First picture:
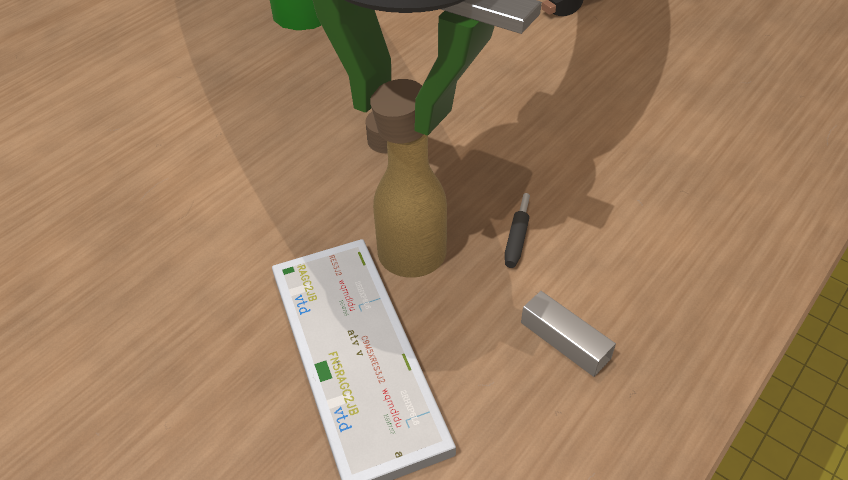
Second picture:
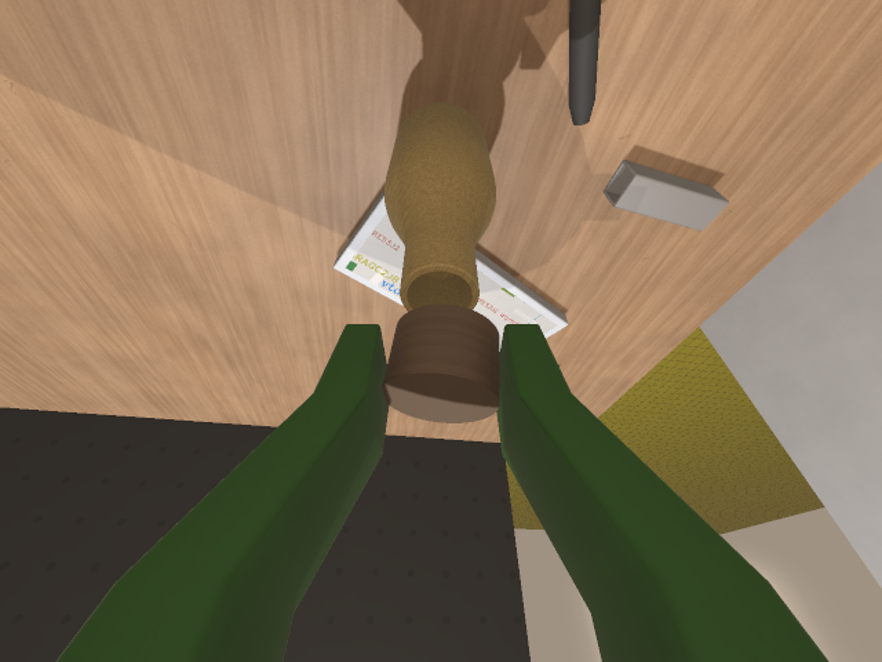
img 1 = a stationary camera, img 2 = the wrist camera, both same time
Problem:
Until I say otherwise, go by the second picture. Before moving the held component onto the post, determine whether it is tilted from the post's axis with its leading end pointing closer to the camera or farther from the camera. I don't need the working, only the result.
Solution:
Closer
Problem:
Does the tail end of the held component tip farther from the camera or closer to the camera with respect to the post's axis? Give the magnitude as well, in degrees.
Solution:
Farther, 6 degrees
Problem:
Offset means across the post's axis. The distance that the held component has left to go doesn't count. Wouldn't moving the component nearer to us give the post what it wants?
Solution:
Yes
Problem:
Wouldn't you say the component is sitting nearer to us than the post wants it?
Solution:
No
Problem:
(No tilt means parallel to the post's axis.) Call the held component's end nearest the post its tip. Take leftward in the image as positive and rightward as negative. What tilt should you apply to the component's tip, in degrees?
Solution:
6°
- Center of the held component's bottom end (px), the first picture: (404, 124)
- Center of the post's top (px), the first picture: (406, 131)
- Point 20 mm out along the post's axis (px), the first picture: (405, 98)
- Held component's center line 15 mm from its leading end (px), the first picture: (398, 100)
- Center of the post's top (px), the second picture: (439, 296)
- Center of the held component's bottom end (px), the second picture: (447, 336)
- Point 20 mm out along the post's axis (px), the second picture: (439, 362)
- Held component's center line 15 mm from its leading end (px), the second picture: (440, 393)
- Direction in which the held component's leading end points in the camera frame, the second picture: [0.10, -0.80, 0.59]
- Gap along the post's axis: 9 mm
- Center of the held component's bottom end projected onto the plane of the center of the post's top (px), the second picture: (446, 311)
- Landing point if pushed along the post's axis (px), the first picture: (405, 139)
